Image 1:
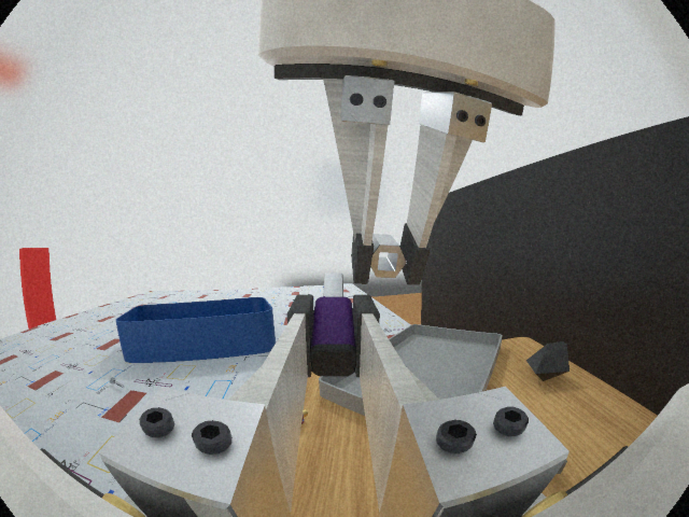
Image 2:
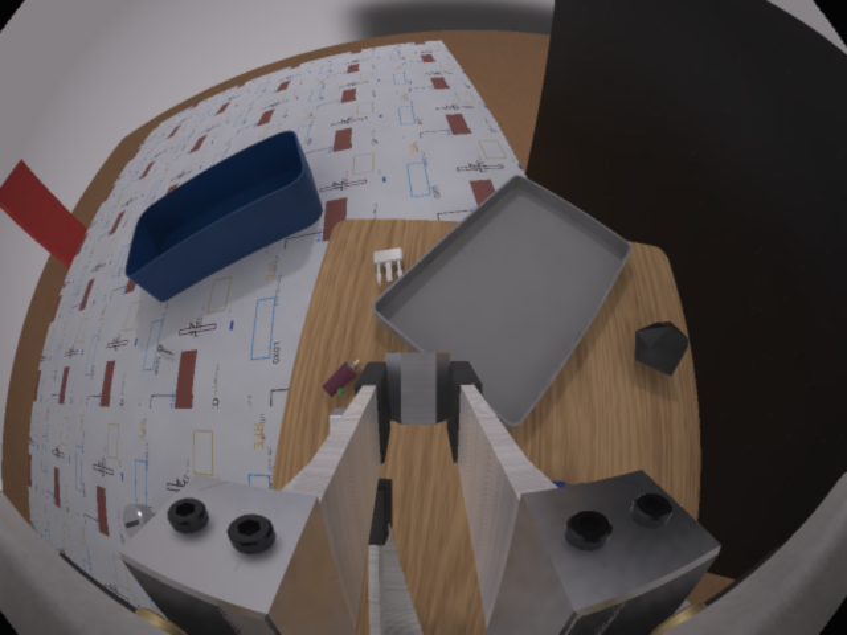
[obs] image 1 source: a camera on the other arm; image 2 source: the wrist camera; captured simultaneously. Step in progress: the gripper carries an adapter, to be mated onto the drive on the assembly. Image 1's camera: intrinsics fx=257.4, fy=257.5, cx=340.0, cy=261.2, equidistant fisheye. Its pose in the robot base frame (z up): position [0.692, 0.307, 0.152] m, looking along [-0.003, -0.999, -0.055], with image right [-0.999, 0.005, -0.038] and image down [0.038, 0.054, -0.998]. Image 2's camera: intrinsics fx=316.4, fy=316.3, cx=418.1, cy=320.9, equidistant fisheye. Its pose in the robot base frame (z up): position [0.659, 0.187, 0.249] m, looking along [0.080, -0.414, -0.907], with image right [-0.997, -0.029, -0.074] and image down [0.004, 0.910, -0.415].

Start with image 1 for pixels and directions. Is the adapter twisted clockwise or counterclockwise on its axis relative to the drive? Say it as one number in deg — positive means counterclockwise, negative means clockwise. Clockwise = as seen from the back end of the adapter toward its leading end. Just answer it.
2
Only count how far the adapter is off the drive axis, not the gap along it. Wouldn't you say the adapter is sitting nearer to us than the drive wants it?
Yes
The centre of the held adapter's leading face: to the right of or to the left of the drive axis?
Right
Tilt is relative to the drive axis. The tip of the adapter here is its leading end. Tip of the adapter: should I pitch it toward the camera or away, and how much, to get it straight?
Away, 10°
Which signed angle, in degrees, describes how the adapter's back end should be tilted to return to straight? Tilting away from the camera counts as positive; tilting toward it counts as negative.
-10°
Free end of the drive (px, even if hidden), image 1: (333, 279)
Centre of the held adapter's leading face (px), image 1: (387, 261)
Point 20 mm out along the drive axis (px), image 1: (333, 260)
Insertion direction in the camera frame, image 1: [0.02, 0.51, -0.86]
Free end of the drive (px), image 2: (343, 412)
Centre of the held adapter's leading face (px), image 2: (418, 419)
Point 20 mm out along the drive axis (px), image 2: (340, 359)
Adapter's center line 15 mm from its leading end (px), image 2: (418, 374)
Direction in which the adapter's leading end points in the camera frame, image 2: [0.01, 0.99, -0.12]
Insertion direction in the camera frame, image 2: [0.01, 1.00, 0.06]
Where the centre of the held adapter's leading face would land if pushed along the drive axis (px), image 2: (418, 424)
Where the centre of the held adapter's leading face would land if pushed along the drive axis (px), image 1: (388, 263)
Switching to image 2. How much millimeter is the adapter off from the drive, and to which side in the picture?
26.2 mm to the right
